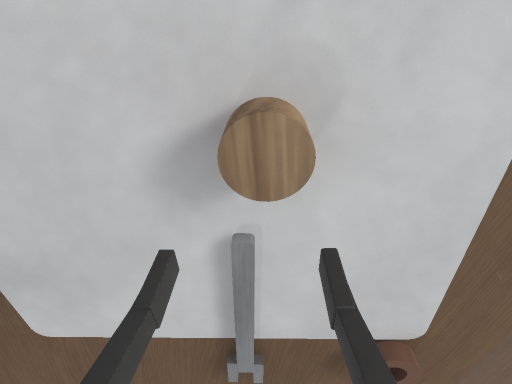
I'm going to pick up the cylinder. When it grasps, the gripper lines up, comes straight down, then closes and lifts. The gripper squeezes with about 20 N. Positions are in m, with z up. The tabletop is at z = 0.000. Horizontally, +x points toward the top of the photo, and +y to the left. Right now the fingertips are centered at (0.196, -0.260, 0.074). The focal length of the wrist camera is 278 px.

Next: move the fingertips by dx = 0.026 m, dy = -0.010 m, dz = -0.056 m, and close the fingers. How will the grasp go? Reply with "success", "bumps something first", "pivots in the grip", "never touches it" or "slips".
success

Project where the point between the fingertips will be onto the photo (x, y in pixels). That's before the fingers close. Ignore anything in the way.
(269, 151)

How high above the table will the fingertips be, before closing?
0.019 m

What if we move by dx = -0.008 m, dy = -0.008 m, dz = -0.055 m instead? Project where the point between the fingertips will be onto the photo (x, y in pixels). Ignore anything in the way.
(265, 203)

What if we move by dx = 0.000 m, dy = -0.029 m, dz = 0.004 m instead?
(316, 268)

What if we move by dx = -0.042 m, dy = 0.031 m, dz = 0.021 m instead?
(179, 358)
